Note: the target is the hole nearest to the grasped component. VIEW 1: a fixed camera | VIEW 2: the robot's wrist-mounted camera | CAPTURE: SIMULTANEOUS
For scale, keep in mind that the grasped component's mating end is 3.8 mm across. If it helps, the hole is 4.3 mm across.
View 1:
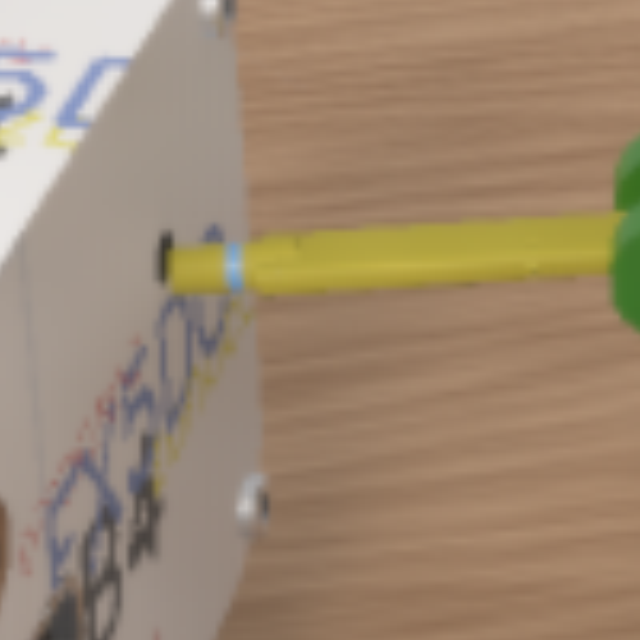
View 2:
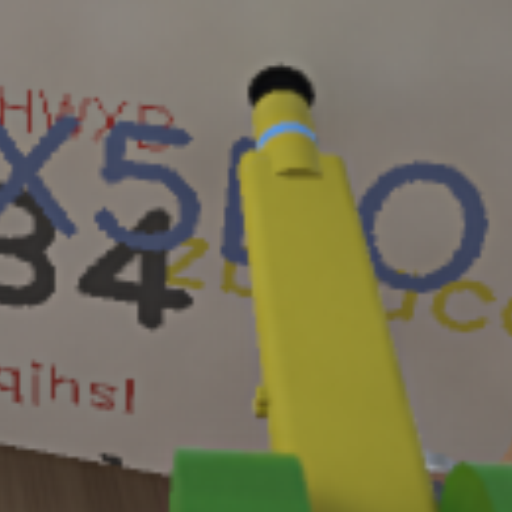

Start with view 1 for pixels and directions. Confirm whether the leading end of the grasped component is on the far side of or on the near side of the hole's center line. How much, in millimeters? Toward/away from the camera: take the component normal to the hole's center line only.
far side, 1 mm
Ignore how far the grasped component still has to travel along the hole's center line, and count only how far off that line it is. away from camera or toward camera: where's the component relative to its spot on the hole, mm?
away from camera, 1 mm
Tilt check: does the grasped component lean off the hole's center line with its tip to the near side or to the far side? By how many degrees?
near side, 7.1 degrees
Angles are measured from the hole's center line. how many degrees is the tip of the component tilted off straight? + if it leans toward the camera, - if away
+7.1°
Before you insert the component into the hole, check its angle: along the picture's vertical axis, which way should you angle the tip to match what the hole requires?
Up
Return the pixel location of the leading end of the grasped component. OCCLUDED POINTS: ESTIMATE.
(172, 271)
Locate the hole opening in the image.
(164, 257)
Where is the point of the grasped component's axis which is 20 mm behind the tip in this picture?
(427, 255)
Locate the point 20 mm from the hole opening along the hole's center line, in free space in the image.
(412, 279)
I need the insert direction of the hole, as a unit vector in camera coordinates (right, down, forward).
[-0.97, -0.03, 0.24]
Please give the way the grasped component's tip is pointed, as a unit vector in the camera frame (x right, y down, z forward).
[-0.99, 0.08, 0.08]
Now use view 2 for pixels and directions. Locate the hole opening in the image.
(281, 94)
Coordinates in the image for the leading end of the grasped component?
(281, 115)
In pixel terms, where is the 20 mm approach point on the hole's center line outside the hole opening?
(242, 281)
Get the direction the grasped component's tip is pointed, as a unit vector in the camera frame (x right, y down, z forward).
[0.03, -0.50, 0.86]
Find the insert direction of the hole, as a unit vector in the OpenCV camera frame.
[0.22, -0.53, 0.82]
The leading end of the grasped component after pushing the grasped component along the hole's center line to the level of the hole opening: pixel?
(281, 111)
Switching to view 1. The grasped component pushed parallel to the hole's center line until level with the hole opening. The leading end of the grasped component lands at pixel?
(166, 271)
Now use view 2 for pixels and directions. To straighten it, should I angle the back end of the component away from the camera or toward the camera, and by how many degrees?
Away from the camera, 4.1 degrees
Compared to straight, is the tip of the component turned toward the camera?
No
